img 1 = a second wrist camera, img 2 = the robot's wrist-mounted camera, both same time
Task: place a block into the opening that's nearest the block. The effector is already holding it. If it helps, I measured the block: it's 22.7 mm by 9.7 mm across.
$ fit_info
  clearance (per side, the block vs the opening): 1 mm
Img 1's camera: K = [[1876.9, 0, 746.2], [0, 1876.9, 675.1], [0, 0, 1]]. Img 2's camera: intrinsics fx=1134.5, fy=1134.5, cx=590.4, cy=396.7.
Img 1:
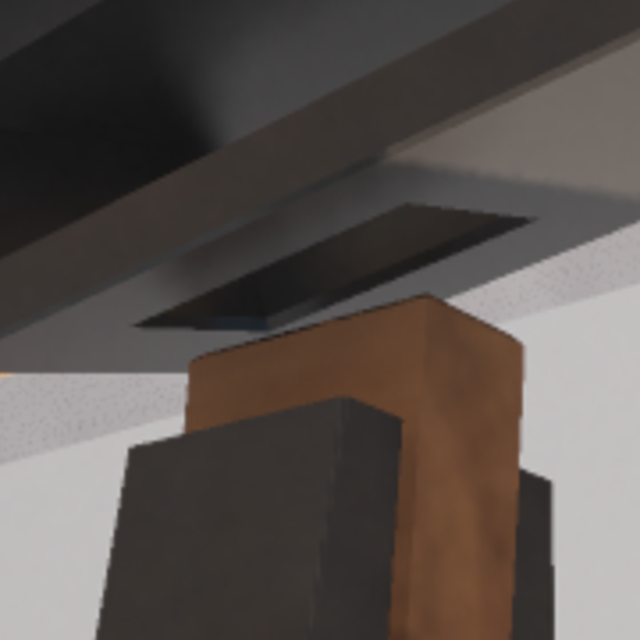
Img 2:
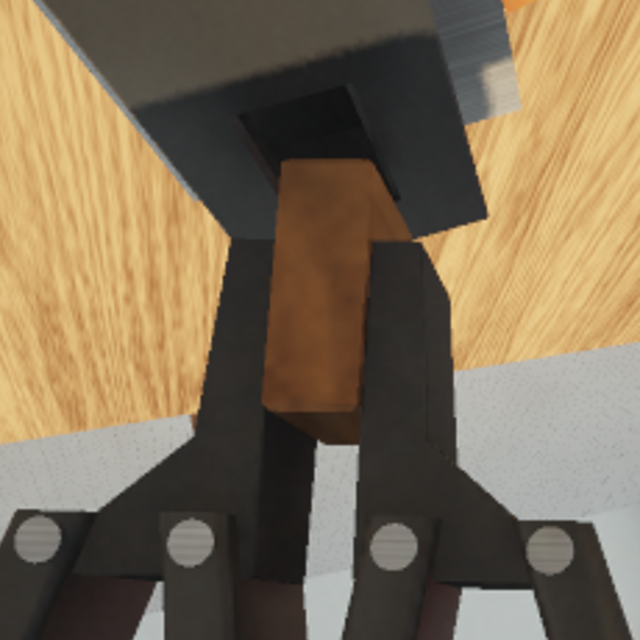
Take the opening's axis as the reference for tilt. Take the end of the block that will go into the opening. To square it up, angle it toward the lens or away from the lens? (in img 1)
Toward the lens
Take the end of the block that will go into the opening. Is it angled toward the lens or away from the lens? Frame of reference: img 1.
Away from the lens
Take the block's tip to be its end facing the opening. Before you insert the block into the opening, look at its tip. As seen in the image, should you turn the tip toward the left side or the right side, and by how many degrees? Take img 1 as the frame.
The left side, 16 degrees
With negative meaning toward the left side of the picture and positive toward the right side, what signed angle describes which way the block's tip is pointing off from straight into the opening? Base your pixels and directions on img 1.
+16°
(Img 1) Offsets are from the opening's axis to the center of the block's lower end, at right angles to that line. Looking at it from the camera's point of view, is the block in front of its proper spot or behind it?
behind
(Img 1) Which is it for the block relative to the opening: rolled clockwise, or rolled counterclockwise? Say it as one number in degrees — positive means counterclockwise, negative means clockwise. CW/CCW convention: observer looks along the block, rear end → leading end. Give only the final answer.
0
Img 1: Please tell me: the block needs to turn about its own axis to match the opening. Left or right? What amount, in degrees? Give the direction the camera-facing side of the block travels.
0 degrees
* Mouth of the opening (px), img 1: (331, 274)
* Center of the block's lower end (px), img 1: (355, 343)
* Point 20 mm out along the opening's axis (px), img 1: (399, 559)
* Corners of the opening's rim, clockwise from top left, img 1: (144, 324), (405, 208), (522, 222), (269, 328)
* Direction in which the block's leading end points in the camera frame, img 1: [0.02, -0.98, 0.20]
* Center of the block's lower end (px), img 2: (352, 196)
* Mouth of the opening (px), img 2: (323, 163)
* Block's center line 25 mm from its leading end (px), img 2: (338, 409)
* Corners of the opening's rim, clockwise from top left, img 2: (237, 119), (346, 89), (394, 199), (303, 224)
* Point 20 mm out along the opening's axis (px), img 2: (362, 317)
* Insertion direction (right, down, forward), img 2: [-0.29, -0.91, 0.30]
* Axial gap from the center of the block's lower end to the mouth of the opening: 4.5 mm
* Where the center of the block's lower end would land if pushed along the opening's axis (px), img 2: (344, 163)
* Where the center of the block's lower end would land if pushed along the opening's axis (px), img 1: (340, 281)
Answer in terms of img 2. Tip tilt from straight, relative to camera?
8° toward the camera.
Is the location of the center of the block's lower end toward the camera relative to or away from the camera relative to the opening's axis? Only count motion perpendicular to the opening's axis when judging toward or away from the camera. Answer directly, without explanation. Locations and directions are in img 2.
Away
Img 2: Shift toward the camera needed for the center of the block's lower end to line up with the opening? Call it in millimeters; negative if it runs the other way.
1.0
